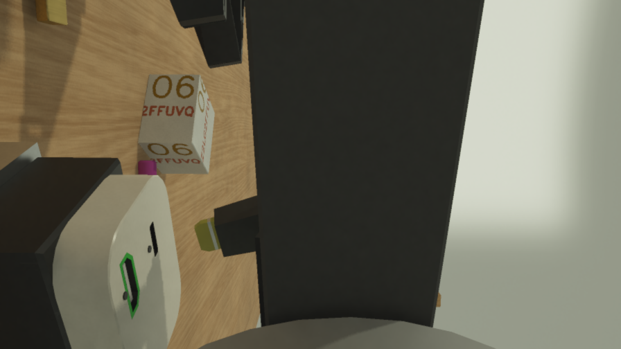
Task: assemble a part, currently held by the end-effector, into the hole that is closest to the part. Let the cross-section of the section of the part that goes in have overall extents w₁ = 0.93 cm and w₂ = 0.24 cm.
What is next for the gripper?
Swing the part's back end 14.7 degrees toward the bottom of the picture and 5.0 degrees nearer to the camera, pivoting on its leading end. Turn it 3.2 degrees anticlockwise, as seen from its back end. Shift the part 1 mm toward the bottom of the picture and 2 mm nearer to the camera. Then push it straight in.
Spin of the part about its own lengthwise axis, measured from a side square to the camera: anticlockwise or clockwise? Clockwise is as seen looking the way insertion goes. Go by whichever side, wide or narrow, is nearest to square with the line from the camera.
Anticlockwise
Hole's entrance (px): [154, 239]
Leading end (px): [197, 237]
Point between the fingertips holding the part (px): [331, 199]
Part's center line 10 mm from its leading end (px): [233, 229]
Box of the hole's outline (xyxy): [149, 221, 158, 256]
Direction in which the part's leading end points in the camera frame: [-0.97, 0.23, -0.11]
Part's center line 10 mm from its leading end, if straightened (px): [233, 238]
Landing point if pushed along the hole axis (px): [156, 237]
